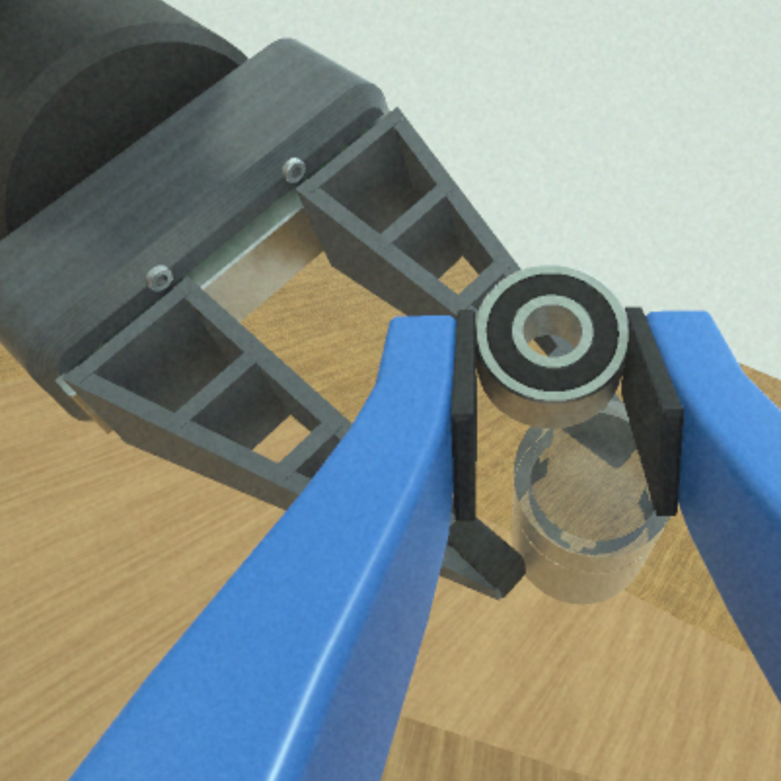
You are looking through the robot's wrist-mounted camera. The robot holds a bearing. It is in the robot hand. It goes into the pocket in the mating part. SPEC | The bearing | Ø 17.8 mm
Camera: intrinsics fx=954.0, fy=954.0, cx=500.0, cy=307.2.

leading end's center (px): (549, 359)
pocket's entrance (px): (596, 474)
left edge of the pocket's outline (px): (531, 461)
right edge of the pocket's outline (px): (662, 487)
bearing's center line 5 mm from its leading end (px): (551, 341)
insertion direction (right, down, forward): [0.00, 0.47, 0.88]

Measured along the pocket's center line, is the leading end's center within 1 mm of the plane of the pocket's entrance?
no
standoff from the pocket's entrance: 23 mm
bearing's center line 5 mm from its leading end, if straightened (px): (551, 341)
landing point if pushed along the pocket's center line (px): (542, 426)

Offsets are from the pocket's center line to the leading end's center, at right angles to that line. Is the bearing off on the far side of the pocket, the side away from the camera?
Yes

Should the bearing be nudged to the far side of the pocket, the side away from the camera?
No

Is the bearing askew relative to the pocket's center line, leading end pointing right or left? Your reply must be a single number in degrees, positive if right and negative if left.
0
